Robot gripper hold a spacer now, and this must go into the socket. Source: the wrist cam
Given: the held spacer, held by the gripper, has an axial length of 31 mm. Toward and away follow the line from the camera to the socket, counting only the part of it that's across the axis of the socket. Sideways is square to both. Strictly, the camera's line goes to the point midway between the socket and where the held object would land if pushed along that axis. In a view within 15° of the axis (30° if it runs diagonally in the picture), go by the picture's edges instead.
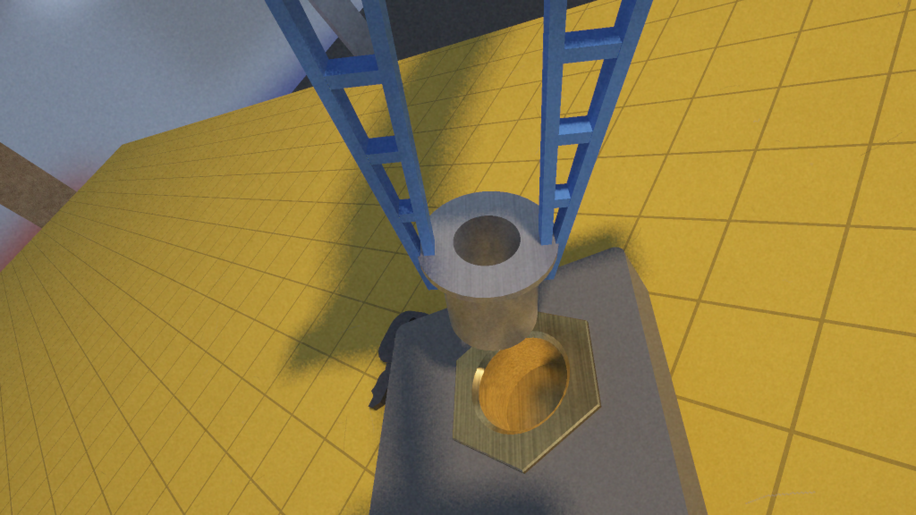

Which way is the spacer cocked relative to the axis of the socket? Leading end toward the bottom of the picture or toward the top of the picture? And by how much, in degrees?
down, 20°
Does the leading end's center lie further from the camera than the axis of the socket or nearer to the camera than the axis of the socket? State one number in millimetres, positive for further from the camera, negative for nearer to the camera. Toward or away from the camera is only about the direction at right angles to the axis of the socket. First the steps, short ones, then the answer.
Leading end at (493, 311), socket at (518, 379)
Gap along the axis ≈ 13.3 mm
Pushed straight in, it lands at (515, 334)
Its miss has a component of 32.8 px further from the camera
Scale that way ≈ 2.66 px/mm
Offset = 32.8 / 2.66 = 12.3 mm
=> +12.3
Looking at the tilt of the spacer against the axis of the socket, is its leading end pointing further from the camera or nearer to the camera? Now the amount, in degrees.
further, 20°
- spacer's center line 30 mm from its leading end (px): (486, 242)
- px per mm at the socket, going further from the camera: 2.9
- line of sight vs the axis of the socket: 39°
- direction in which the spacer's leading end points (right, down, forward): [0.10, 0.64, 0.76]
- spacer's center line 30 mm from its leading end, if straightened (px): (431, 250)
